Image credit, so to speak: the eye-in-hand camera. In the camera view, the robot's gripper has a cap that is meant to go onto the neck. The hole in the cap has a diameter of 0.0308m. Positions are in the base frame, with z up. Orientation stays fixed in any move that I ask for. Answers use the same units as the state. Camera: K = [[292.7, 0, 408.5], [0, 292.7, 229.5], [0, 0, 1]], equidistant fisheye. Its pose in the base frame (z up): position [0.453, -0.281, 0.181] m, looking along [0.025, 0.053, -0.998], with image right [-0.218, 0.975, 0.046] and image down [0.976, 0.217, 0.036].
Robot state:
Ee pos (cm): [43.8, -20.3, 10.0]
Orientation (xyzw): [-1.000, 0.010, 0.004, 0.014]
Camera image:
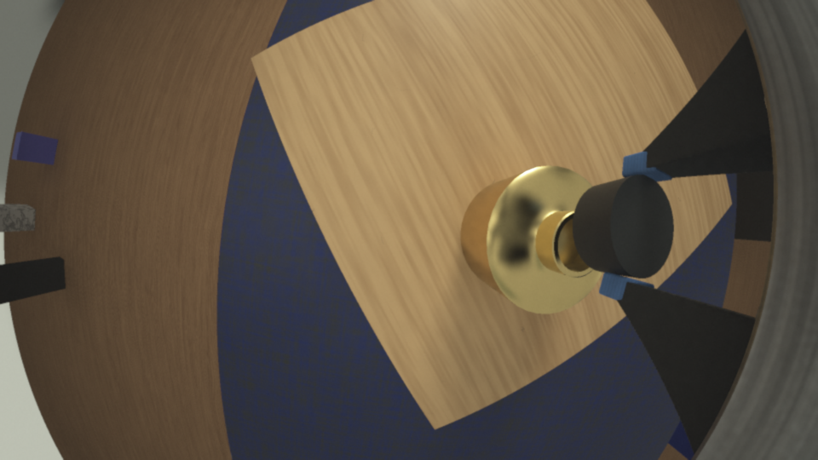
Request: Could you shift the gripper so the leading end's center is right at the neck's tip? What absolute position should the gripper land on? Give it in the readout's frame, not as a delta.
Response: [44.6, -20.4, 8.5]
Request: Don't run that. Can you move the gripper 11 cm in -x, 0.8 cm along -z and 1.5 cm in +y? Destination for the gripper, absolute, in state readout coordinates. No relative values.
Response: [32.8, -18.8, 9.2]
